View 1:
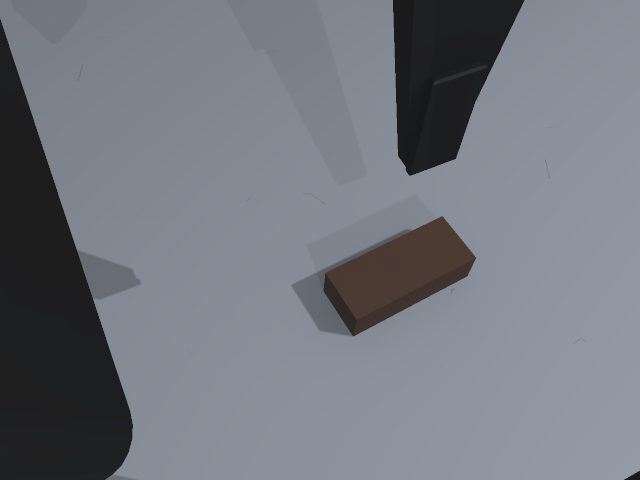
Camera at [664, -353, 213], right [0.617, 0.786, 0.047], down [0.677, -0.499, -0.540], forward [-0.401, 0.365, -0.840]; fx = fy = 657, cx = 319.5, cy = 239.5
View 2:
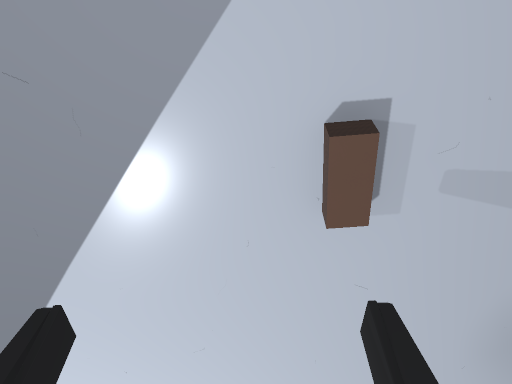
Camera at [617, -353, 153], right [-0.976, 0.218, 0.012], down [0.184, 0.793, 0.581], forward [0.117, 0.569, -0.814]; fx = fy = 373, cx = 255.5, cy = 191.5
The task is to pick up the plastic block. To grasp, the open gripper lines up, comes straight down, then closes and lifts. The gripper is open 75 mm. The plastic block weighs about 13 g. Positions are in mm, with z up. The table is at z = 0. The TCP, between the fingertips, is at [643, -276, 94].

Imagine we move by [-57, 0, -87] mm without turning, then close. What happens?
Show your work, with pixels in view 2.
Open fingertips: [271, 126] and [446, 123]
Their height above the table: 7 mm
Way in: clear.
The fingers overlap it by 7 mm from their tips.
Width at the pads: 20 mm
Once gripped, the pads press on it head-on.
Weight: about 13 g
Center of mass: [347, 177], 24 mm horizontally from the middle of where it's gripped
The pads can hold that.
Answer: It's held firmly, and lifts cleanly.
